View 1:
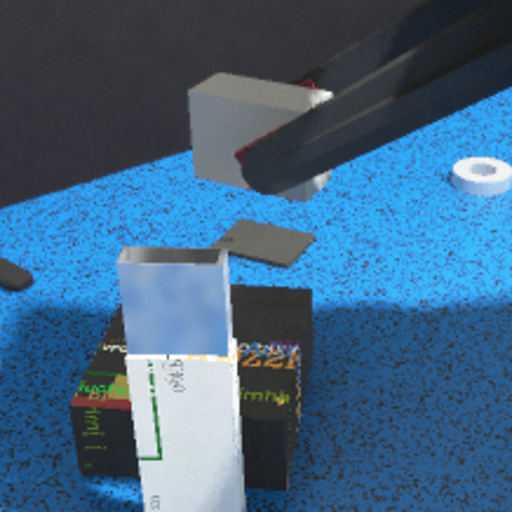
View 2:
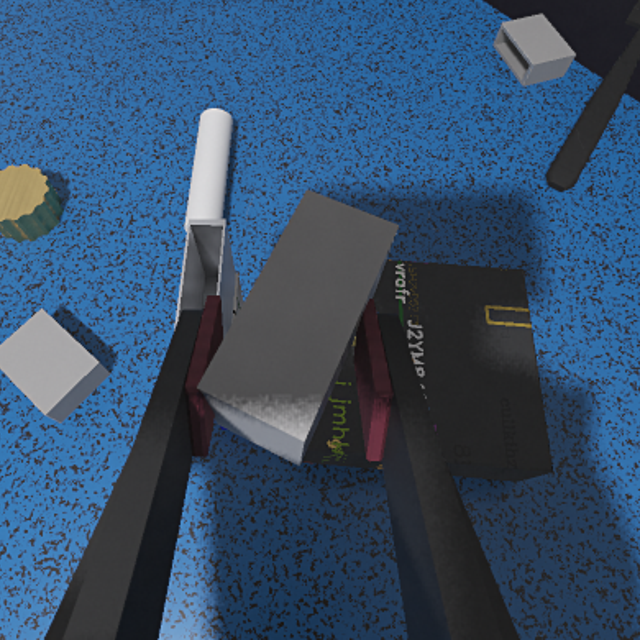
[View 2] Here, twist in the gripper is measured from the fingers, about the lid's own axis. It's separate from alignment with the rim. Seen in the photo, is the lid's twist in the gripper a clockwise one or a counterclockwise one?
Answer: It's a clockwise twist.
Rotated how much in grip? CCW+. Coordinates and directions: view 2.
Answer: -24.3°
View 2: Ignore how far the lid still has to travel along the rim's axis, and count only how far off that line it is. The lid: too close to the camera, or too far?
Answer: Too close
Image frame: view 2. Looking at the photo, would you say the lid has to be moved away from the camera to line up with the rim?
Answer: Yes
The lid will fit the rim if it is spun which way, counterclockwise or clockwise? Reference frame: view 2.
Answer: counterclockwise
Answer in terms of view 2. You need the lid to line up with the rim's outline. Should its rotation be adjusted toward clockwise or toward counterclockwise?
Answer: It should be adjusted toward counterclockwise.
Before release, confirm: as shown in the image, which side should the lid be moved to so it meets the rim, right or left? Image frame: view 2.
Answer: Left
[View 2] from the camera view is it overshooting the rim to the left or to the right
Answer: to the right
